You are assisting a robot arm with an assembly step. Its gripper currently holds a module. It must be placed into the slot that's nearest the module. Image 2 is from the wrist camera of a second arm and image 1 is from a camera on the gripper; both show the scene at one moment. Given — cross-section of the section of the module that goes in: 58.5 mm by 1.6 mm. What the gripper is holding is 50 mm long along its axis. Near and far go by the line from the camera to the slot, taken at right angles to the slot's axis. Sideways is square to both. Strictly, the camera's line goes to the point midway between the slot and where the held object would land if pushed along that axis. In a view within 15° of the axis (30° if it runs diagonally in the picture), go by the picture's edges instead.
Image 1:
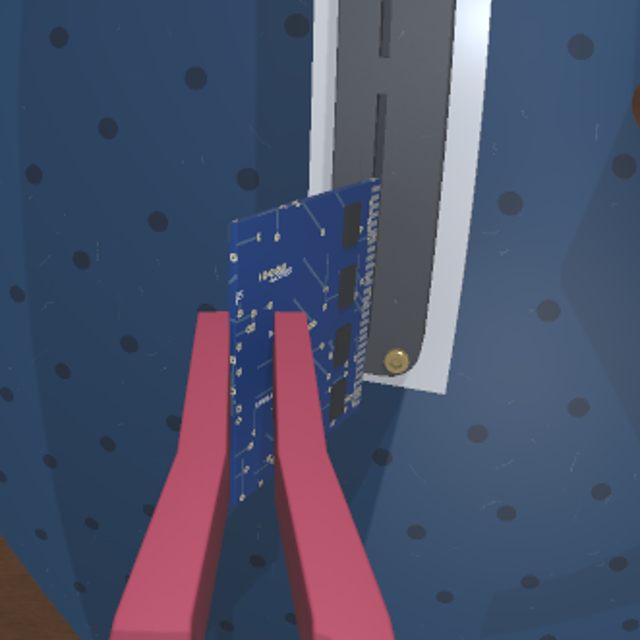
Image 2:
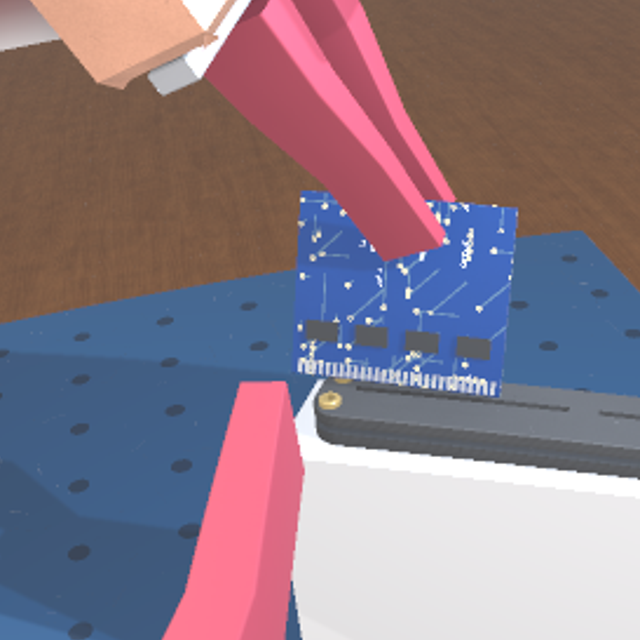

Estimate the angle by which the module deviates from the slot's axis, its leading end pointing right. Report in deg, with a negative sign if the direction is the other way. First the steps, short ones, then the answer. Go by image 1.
Leading end at (367, 299)
50 mm back along its center line: (232, 378)
If it were straight, that would be at (317, 408)
The difference has a component of 90.8 px left
At about 5.62 px/mm, that's 90.8 / 5.62 = 16.2 mm
Its back end leans asin(16.2 / 50) = 19° that way, so its leading end points right
So: 19
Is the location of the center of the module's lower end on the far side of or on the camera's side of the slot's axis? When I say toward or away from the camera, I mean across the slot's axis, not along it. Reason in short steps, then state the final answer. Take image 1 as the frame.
Image 1: leading end at (367, 299), slot at (374, 222)
Image 2: leading end at (393, 384), slot at (460, 398)
Let g be the gap along the axis, d the offset away from image 1's camera, and s the offset to the right in image 1
s ≈ 6.8 mm
In image 1 it looks 16.5 mm out along the axis: 0.32 g + 0.94 d - 0.06 s = 16.5
In image 2 it looks 4.3 mm out along the axis: 0.84 g + 0.3 d - 0.45 s = 4.3
Solving: g = 2.7 mm, d = 17.1 mm
So: Far side
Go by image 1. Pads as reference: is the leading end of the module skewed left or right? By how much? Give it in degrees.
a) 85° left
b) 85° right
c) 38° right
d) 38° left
c
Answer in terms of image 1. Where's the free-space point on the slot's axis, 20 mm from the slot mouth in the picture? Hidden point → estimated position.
(358, 249)
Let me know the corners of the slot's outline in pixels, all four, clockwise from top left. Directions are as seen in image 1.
(377, 94), (387, 95), (369, 337), (360, 335)
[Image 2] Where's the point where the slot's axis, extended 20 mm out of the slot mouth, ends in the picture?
(458, 333)
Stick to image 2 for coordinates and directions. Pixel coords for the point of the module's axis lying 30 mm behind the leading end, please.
(401, 274)
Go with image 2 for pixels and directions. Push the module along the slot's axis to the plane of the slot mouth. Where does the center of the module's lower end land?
(394, 392)
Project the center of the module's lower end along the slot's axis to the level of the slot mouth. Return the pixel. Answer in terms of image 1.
(369, 295)
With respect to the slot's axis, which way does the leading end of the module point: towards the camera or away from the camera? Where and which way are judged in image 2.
Towards
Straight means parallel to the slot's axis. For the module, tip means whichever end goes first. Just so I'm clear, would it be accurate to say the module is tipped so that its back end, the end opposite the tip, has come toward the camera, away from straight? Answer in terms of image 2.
No
